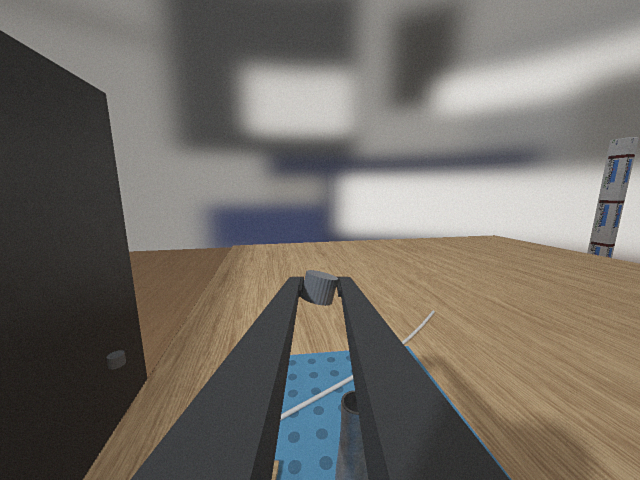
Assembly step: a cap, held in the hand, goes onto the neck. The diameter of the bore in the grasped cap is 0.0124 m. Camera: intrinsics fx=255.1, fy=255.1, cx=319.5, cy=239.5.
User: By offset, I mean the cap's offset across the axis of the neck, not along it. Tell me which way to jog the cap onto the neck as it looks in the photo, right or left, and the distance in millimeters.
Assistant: Right, 17.8 millimeters
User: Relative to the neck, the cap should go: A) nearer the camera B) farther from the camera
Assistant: A
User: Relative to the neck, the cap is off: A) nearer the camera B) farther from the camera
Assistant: B
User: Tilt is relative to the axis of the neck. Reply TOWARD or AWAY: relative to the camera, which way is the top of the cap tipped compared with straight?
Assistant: AWAY
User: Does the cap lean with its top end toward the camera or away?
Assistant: away
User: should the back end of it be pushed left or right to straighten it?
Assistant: left
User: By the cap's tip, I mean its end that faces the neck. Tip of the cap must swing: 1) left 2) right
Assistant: 2
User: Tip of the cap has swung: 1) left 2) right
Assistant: 1
